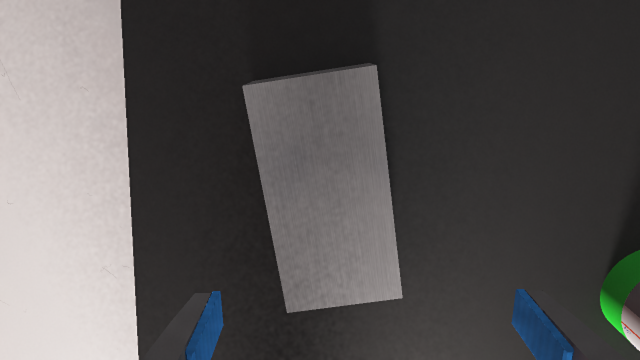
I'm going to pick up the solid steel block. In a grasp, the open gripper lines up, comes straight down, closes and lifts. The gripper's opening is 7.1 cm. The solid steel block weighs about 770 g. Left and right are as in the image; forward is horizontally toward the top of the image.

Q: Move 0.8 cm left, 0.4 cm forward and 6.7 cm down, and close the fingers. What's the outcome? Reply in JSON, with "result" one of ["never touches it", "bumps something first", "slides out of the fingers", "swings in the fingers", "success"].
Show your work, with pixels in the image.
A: Open fingertips: (239, 202) and (421, 200)
Their height above the table: 1.4 cm
Way in: clear.
The fingers overlap it by 1.0 cm from their tips.
Width at the pads: 4.7 cm
Once gripped, the pads press on it about 10° from head-on.
Weight: about 770 g
Center of mass: (327, 189), 0.4 cm horizontally from the middle of where it's gripped
The pads can hold that.
Answer: {"result": "success"}
